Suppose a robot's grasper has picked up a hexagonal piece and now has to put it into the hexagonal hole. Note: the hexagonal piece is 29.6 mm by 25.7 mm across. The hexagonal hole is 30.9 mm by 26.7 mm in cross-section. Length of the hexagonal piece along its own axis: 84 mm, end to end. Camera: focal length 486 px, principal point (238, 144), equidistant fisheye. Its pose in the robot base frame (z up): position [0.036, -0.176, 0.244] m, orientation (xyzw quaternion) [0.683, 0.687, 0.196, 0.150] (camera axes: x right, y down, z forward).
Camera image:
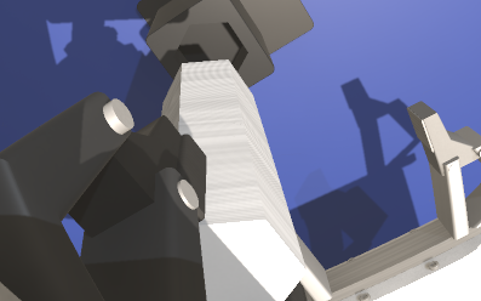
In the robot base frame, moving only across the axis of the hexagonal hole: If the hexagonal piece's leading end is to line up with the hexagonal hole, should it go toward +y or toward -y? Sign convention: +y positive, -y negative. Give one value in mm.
1
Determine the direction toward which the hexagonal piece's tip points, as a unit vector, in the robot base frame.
[0.01, -0.03, -1.00]
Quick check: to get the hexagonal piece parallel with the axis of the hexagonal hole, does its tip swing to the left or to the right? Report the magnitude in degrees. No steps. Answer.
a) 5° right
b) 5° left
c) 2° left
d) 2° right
d
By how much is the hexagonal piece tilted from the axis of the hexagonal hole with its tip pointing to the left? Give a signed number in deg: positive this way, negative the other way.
2
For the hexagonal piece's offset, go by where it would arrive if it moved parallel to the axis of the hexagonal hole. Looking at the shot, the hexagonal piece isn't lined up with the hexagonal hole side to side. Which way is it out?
Left
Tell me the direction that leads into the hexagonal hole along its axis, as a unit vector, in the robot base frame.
[0.00, 0.00, -1.00]
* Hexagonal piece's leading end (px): (208, 98)
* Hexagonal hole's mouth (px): (210, 54)
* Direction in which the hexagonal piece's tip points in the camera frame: [-0.09, -0.47, 0.88]
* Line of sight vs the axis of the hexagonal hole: 18°
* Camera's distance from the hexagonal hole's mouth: 20.0 cm
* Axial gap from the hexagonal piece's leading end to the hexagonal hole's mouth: 44 mm
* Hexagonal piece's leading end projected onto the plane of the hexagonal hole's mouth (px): (207, 56)
